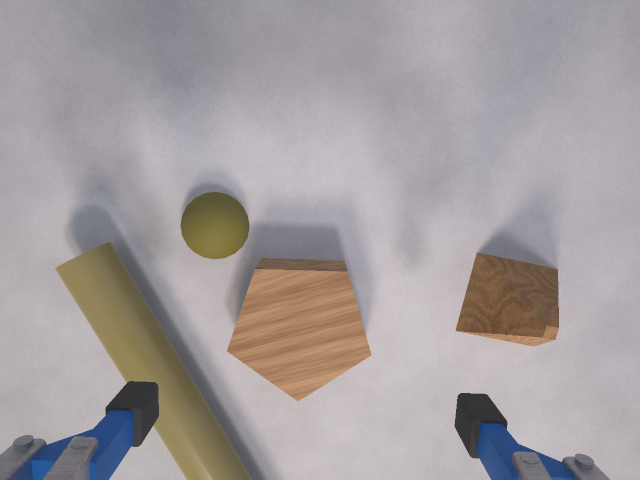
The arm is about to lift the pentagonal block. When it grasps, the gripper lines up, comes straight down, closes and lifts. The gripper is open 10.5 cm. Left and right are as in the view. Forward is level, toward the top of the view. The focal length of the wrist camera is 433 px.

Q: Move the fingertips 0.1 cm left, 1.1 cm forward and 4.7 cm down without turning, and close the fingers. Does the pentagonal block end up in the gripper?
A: Yes

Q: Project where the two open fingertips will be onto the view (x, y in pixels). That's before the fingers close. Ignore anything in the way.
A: (193, 321) and (422, 330)

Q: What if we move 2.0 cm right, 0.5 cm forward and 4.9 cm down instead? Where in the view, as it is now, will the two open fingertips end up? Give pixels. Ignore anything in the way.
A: (239, 333) and (465, 341)
